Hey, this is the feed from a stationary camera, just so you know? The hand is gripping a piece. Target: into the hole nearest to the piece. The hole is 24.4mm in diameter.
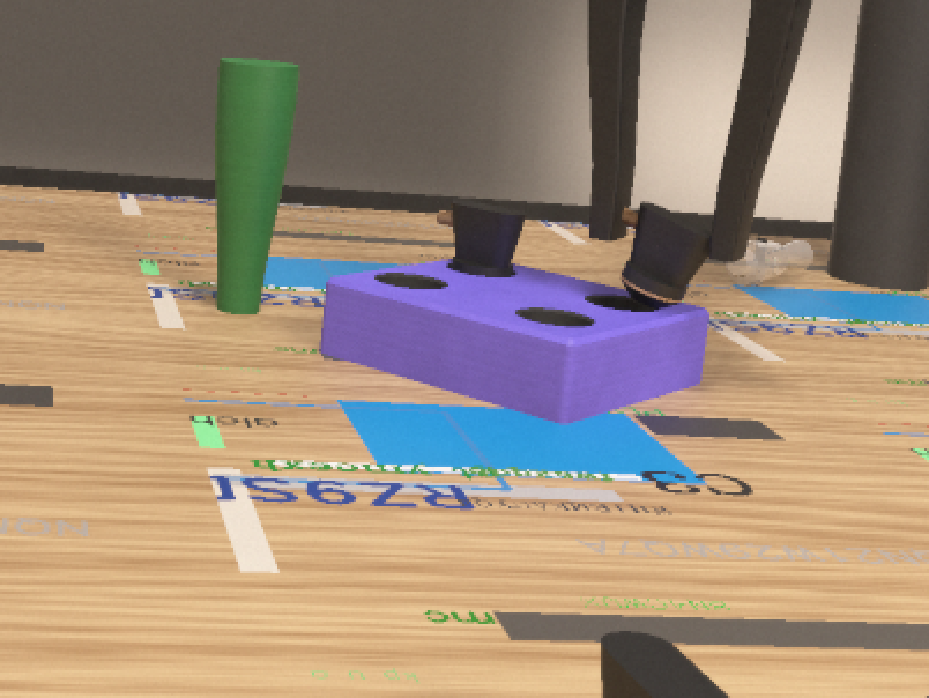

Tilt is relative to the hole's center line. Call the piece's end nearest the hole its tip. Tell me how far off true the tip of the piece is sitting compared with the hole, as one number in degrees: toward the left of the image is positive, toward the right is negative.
15°
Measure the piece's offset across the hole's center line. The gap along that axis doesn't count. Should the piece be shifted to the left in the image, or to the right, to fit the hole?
It should be shifted to the left.
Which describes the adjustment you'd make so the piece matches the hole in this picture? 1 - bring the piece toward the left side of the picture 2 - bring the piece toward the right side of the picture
1
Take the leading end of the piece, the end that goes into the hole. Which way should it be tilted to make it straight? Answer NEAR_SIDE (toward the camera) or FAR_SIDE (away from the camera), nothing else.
NEAR_SIDE
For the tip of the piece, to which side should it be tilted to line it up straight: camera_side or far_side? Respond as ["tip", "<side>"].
["tip", "camera_side"]
